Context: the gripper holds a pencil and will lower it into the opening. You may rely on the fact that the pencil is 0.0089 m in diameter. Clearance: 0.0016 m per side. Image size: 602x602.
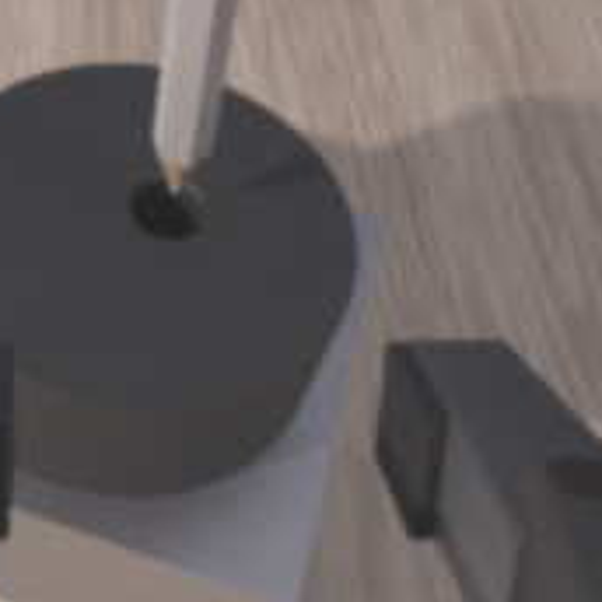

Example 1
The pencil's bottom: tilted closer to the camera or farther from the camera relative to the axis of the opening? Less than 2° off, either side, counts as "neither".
Farther
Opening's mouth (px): (168, 208)
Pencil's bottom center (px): (175, 190)
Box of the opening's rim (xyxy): [130, 179, 205, 238]
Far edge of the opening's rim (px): (175, 180)
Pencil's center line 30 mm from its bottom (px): (194, 58)
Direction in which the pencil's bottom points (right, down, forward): [-0.01, 0.57, 0.82]
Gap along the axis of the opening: 5.4 mm
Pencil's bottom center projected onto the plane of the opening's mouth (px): (170, 212)
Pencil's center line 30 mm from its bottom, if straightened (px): (211, 50)
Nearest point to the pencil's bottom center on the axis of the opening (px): (173, 186)
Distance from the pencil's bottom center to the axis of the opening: 0.8 mm
